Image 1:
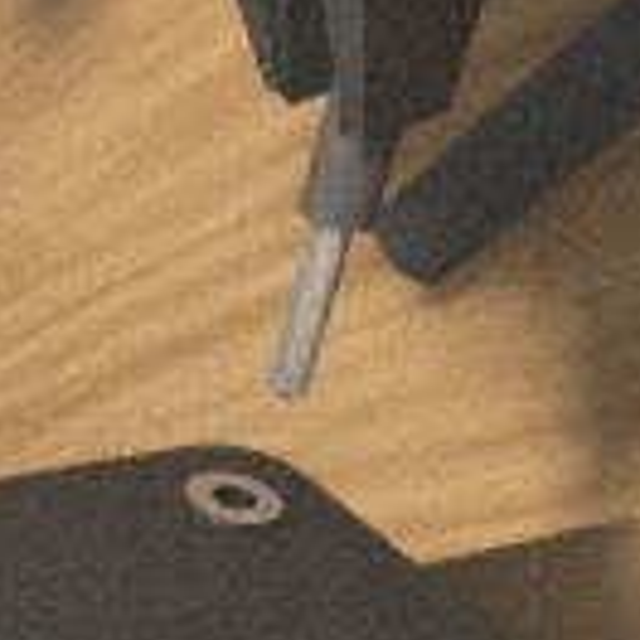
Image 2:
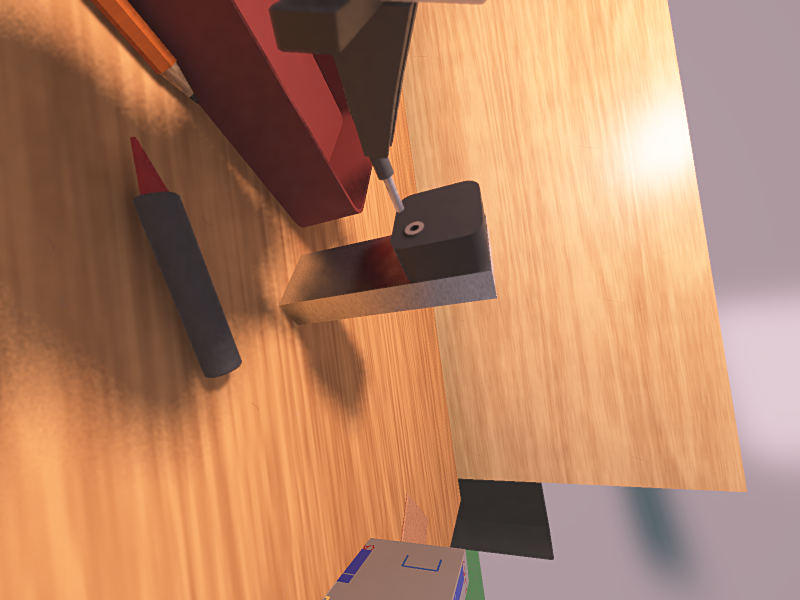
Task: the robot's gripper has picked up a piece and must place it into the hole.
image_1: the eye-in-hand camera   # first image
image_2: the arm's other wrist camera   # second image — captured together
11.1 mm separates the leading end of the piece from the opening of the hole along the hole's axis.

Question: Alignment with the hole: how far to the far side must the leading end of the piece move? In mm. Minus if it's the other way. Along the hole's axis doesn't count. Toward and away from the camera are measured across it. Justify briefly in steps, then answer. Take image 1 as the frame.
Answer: Image 1: tip at (286, 392), hole at (234, 497)
Image 2: tip at (400, 210), hole at (414, 228)
Let g be the gap along the axis, d the offset away from image 1's camera, and s the offset to the right in image 1
s ≈ 2.3 mm
In image 1 it looks 10.9 mm out along the axis: 0.88 g + 0.47 d = 10.9
In image 2 it looks -3.0 mm across the axis (right is positive): -0.88 d - 0.48 s = -3.0
Solving: g = 11.2 mm, d = 2.2 mm
Answer: -2.2
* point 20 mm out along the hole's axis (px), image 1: (283, 310)
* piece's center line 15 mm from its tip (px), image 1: (327, 248)
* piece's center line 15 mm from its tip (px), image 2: (388, 181)
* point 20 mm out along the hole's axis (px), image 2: (400, 192)
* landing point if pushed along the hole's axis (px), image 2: (408, 229)
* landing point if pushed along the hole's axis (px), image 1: (260, 493)
